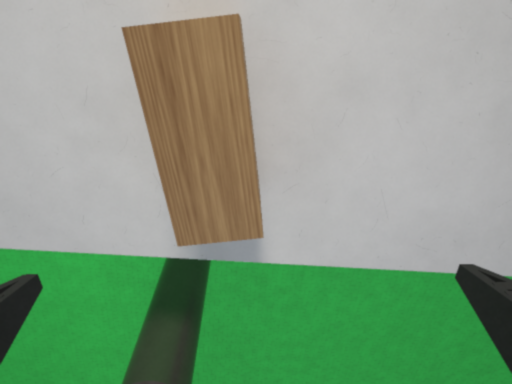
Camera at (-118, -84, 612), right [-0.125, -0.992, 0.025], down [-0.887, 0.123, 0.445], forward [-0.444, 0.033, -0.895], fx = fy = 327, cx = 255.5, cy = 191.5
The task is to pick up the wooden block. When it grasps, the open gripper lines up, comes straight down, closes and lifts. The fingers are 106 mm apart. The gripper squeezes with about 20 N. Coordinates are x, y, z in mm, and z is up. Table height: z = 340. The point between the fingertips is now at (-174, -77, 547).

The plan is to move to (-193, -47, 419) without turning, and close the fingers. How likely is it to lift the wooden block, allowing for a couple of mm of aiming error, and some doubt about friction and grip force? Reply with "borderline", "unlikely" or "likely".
borderline

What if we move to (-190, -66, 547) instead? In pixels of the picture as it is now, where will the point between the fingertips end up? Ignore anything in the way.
(218, 326)

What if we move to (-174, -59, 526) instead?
(191, 237)
